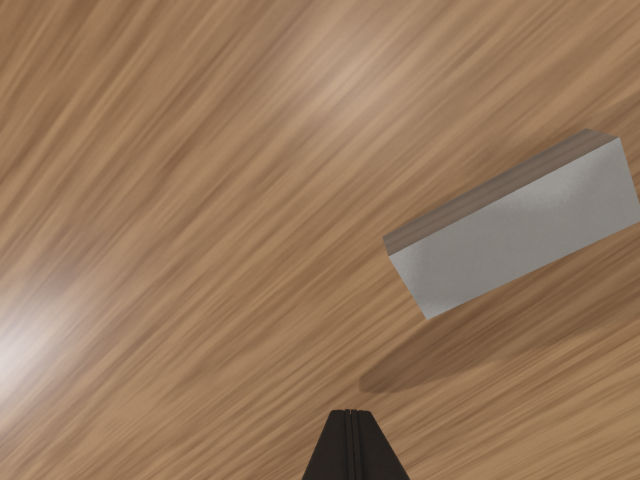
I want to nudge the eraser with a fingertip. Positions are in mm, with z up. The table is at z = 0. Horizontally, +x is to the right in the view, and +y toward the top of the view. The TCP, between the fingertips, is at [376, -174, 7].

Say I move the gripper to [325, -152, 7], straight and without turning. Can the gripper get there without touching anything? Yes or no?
Yes

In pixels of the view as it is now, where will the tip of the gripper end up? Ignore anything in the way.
[186, 364]
